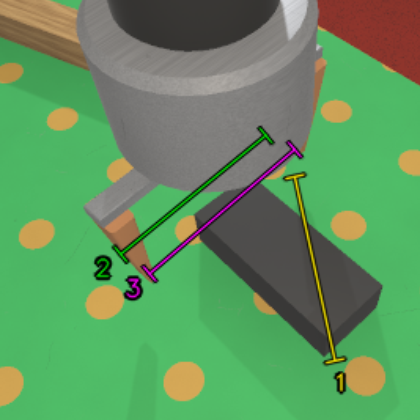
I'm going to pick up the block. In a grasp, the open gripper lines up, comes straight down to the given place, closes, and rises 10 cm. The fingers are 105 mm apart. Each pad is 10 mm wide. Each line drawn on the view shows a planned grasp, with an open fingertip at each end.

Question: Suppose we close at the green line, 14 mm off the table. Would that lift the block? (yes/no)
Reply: no
